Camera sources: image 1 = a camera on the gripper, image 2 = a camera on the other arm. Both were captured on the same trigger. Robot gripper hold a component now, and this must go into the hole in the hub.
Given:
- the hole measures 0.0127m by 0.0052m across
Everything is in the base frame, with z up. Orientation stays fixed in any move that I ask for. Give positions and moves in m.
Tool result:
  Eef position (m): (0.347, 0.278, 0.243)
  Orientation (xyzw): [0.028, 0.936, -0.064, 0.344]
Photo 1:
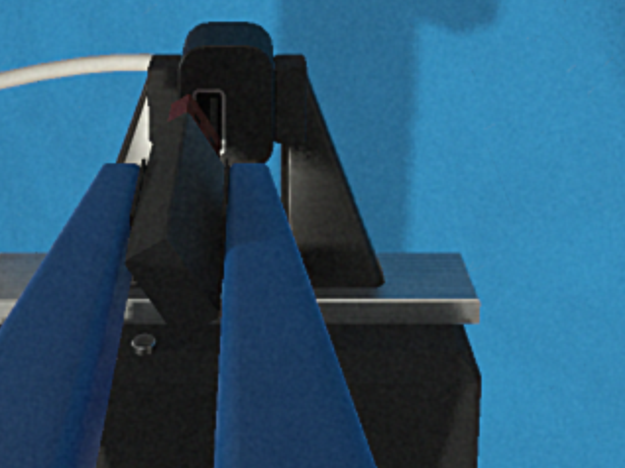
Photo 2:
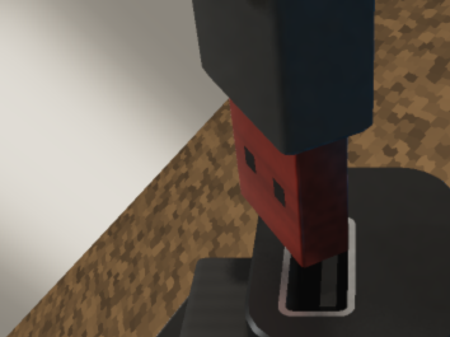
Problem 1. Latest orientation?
[0.028, 0.936, -0.064, 0.344]
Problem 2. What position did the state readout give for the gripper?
(0.347, 0.278, 0.243)
